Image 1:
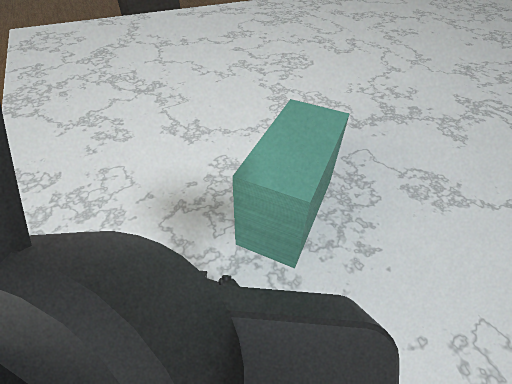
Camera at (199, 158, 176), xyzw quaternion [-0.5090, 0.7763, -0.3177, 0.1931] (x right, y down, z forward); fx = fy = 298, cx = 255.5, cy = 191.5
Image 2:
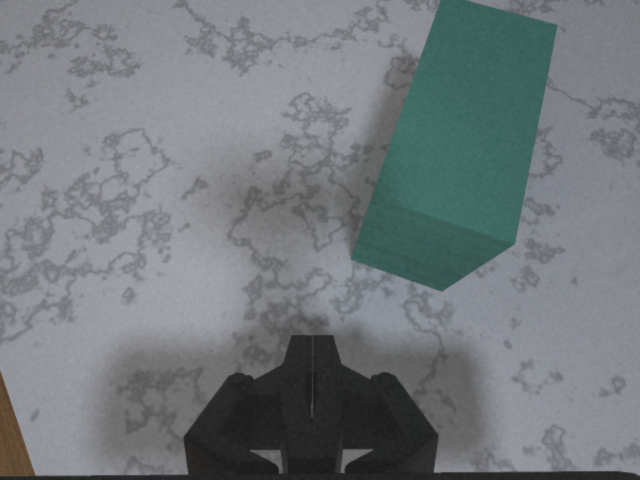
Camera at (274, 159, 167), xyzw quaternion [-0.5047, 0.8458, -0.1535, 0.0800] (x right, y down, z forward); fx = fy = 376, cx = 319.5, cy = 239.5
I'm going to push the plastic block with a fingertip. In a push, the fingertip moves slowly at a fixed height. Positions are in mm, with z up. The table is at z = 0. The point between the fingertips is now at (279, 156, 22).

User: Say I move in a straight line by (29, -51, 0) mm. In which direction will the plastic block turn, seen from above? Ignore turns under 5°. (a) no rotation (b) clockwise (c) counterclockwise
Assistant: a

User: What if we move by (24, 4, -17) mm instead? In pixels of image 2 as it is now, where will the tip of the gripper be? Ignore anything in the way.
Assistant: (278, 313)

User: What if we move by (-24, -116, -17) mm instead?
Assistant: (565, 280)

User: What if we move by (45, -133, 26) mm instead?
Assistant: (549, 87)
